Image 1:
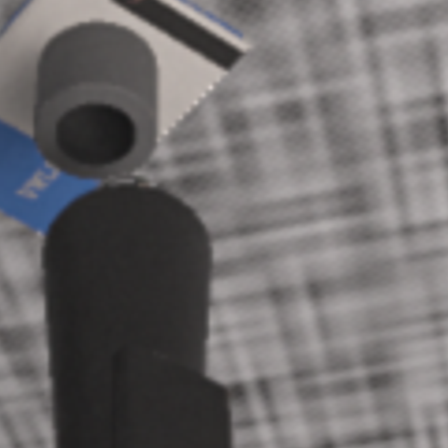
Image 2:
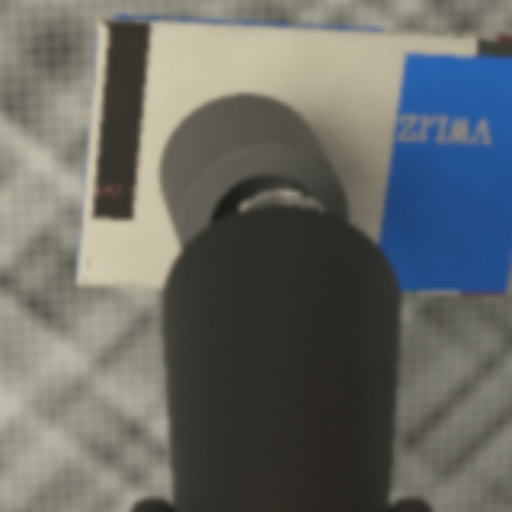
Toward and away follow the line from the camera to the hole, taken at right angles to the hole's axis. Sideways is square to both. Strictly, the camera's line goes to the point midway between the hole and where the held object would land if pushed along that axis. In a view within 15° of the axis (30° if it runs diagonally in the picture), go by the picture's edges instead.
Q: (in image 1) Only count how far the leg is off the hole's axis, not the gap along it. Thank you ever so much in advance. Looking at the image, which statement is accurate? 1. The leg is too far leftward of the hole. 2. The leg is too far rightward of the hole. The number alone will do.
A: 2

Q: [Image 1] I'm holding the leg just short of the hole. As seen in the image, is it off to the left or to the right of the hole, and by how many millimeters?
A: To the right, 4.3 mm

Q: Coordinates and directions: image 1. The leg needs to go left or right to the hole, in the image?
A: Left

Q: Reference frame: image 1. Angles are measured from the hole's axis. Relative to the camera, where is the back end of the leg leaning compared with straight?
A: Toward the camera

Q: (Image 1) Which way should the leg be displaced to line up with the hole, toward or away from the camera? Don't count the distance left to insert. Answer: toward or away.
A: toward

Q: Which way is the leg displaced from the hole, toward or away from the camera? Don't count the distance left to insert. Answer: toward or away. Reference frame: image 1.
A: away
